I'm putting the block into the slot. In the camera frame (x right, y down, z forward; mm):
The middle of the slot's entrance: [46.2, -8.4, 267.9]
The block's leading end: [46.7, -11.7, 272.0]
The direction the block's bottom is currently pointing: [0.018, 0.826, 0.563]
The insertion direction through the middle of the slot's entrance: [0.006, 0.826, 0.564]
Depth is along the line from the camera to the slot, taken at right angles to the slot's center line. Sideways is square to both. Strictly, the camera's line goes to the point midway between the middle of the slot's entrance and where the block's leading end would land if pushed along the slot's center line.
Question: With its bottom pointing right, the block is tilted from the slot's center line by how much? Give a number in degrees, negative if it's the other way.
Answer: 1

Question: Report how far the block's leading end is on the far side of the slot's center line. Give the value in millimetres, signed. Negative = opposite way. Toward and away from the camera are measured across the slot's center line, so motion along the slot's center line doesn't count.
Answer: 5.3

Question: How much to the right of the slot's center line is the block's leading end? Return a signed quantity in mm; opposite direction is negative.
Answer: -0.6
